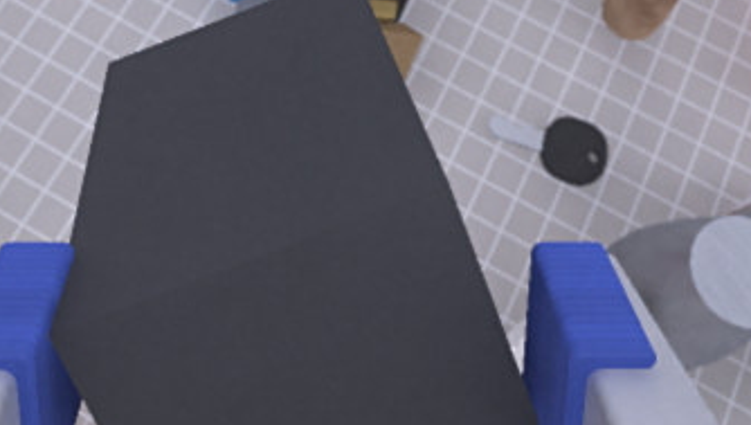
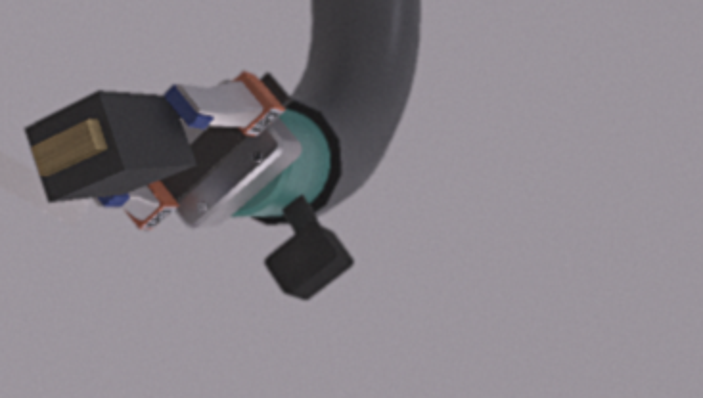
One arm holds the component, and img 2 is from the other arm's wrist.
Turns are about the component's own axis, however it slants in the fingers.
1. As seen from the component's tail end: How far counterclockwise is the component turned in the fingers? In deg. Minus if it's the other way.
21
